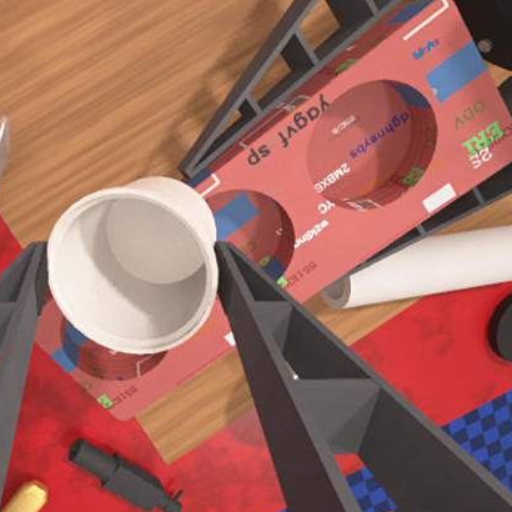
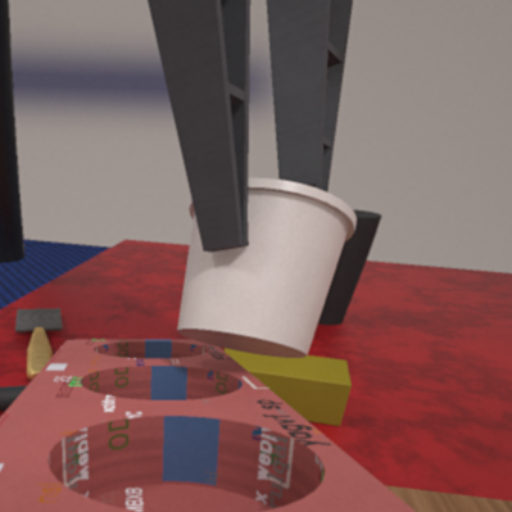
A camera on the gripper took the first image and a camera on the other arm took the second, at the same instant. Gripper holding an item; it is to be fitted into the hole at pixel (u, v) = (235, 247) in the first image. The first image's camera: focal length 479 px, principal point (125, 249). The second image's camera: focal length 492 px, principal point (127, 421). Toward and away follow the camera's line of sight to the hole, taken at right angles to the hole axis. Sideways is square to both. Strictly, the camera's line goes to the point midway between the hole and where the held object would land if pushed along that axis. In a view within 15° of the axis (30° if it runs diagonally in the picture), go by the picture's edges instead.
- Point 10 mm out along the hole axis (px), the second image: (161, 338)
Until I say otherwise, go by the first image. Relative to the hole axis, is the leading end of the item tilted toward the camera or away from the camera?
Away
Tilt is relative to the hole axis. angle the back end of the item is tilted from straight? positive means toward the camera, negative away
+9°
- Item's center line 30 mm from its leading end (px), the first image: (131, 270)
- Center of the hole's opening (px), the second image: (160, 380)
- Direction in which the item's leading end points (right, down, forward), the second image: [-0.21, 0.97, 0.07]
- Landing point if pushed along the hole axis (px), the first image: (156, 225)
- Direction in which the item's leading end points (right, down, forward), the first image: [0.28, -0.33, 0.90]
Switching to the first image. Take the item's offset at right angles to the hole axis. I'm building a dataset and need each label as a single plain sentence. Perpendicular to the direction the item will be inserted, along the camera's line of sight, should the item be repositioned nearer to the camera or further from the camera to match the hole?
It should be repositioned further from the camera.
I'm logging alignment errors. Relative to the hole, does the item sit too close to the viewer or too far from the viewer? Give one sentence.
It sits too close to the viewer.
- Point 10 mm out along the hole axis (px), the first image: (243, 260)
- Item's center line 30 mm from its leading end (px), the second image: (266, 229)
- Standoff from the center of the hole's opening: 6.5 mm
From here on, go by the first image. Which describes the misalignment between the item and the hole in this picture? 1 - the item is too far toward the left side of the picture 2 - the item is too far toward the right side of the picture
1
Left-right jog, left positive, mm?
-19.1 mm
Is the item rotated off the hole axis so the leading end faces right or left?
Right
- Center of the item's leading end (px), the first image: (158, 232)
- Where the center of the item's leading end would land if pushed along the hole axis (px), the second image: (238, 368)
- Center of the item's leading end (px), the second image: (240, 344)
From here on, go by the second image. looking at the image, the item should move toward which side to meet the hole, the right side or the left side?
the left side
